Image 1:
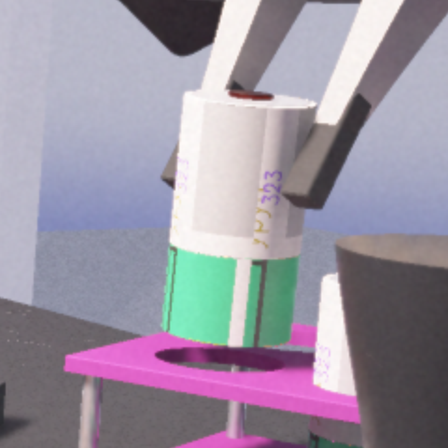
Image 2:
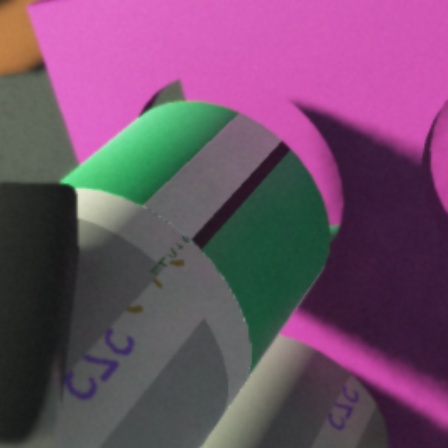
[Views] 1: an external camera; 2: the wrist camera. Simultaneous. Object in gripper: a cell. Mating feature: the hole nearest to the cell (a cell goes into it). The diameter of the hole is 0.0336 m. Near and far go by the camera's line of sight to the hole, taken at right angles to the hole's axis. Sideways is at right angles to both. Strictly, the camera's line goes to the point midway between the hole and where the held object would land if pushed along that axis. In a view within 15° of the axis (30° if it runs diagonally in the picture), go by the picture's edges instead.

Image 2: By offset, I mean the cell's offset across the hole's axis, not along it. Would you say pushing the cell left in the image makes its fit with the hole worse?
No

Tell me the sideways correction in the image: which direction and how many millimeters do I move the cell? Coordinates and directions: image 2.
Left, 1.2 mm

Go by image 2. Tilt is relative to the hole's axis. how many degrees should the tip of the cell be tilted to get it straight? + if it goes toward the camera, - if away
-3°

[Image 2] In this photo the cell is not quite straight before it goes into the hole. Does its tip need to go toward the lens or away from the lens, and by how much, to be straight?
Away from the lens, 3°

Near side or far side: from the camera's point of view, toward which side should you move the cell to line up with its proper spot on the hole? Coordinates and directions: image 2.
Far side

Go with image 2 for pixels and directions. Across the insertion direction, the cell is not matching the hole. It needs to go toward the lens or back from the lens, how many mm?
Back from the lens, 0.8 mm.

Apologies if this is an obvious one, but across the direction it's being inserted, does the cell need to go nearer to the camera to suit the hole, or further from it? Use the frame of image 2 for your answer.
further
